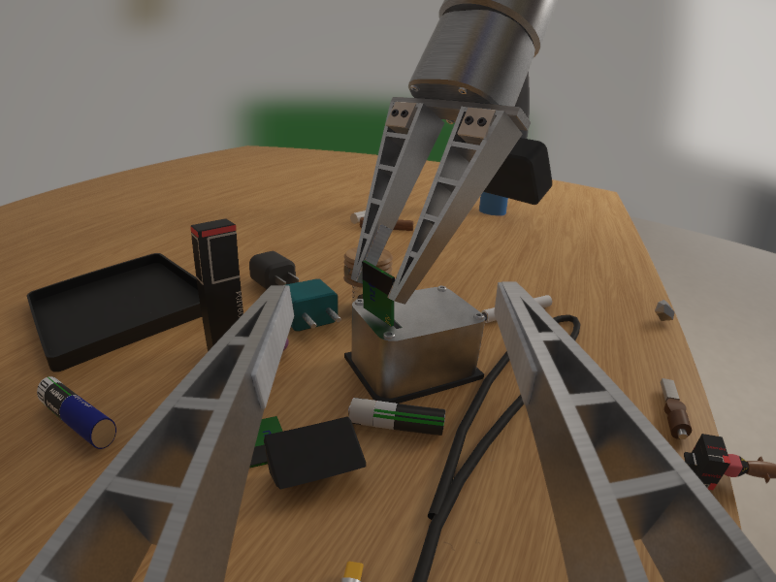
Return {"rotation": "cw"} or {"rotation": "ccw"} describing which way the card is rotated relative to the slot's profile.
{"rotation": "ccw"}

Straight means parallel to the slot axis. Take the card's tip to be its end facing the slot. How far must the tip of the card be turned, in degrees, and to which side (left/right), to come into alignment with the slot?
2 degrees, left

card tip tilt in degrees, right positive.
2

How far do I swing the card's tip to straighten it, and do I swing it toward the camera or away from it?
9°, toward the camera

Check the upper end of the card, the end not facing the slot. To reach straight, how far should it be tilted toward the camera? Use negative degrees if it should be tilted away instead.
-9°

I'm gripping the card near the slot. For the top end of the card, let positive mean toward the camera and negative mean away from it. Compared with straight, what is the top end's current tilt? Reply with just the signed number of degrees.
9

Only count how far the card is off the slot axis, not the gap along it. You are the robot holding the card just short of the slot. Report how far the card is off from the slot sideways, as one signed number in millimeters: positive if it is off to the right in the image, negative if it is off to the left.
-6.5 mm

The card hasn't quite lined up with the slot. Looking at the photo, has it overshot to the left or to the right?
It has overshot to the left.

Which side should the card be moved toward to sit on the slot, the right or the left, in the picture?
right
